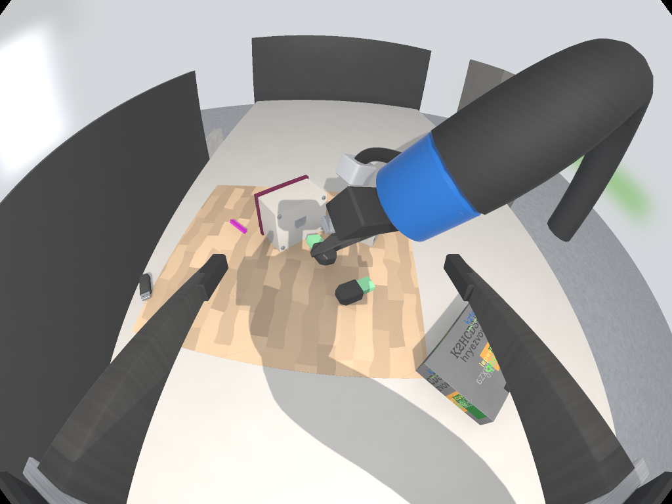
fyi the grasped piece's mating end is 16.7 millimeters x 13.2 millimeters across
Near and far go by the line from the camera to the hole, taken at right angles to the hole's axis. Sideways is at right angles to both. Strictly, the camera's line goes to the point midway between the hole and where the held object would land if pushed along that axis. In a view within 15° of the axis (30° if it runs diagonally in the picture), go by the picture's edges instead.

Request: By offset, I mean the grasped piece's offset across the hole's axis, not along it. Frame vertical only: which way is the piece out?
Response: Toward the bottom
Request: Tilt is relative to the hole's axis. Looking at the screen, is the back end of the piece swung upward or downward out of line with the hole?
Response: downward
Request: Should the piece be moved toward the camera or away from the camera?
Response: toward the camera
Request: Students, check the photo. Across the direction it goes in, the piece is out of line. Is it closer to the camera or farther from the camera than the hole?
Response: Farther
